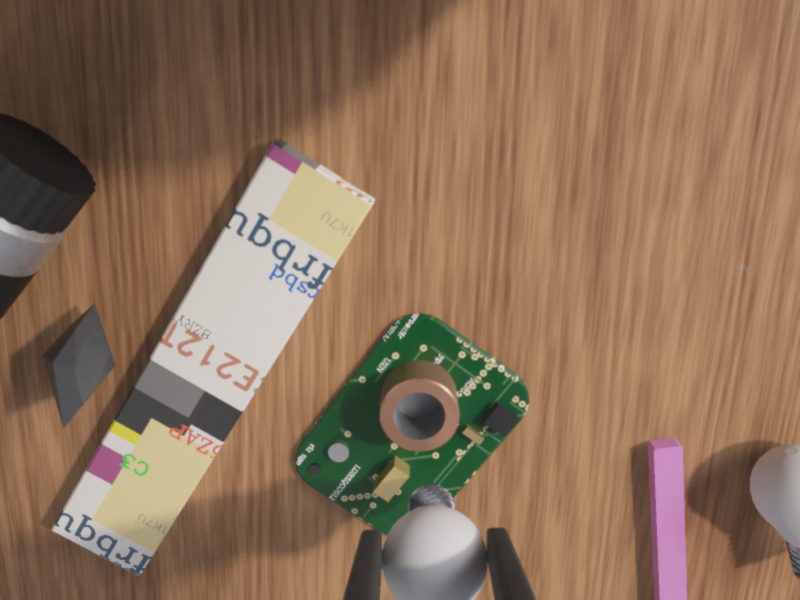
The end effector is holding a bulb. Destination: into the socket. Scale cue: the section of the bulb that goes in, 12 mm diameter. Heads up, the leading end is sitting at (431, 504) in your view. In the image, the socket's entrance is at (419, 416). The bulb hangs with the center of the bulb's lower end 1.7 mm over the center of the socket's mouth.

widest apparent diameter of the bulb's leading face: 45 px
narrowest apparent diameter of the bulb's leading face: 41 px
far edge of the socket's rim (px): (420, 439)
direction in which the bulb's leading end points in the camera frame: [0.02, -0.20, 0.98]
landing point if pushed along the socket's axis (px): (431, 500)
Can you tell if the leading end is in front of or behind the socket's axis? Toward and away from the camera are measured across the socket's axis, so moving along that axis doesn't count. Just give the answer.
behind
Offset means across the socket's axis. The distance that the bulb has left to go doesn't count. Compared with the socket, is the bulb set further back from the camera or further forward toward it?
Further back
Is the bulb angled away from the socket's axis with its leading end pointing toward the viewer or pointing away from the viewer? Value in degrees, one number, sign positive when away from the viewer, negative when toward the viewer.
5
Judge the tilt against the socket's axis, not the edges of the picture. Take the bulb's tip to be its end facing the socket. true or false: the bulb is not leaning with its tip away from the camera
false
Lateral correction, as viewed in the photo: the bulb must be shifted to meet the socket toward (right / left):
Left
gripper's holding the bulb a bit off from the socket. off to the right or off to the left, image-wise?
to the right
